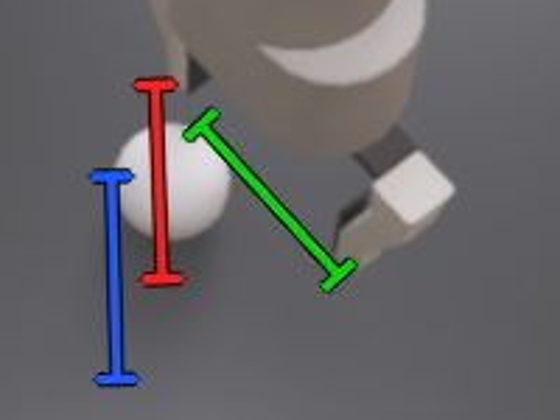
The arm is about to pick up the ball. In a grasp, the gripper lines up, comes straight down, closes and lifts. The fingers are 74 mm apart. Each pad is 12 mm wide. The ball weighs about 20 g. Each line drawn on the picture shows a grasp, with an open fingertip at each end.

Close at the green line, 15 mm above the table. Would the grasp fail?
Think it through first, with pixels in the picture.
Open fingertips: (200, 125) and (338, 275)
Way in: clear.
The fingers overlap it by 14 mm from their tips.
They only catch its edge, so the first finger pushes it aside.
Answer: Yes.
